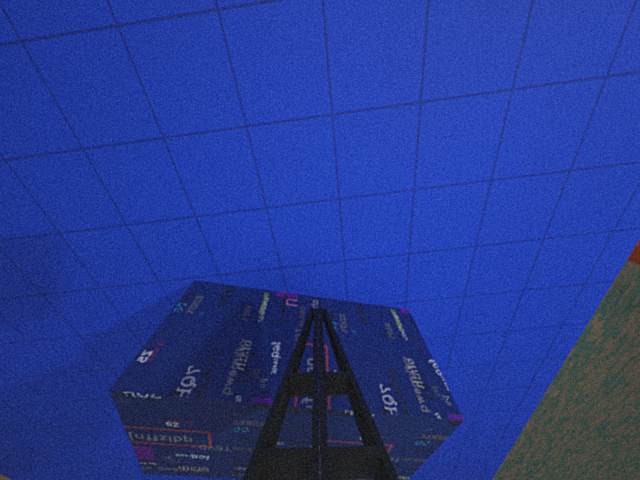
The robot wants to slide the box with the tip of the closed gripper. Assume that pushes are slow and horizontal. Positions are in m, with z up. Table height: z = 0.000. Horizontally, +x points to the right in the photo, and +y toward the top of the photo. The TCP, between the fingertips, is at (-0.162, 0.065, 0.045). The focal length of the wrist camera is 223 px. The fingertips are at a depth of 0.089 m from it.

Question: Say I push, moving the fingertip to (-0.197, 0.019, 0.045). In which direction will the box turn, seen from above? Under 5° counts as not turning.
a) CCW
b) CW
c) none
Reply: a
